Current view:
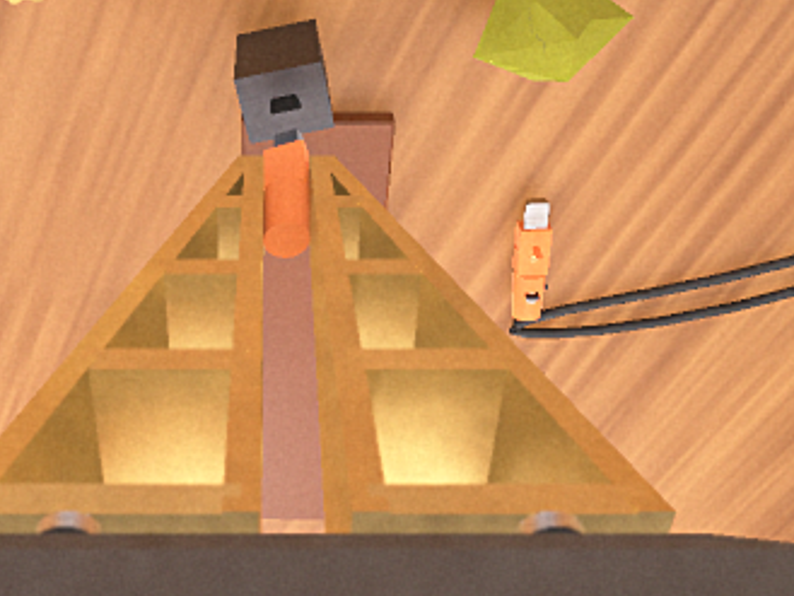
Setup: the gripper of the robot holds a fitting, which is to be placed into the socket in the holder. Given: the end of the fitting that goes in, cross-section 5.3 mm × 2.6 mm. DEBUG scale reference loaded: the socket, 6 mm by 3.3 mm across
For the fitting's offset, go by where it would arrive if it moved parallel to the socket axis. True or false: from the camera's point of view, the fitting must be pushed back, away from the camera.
False
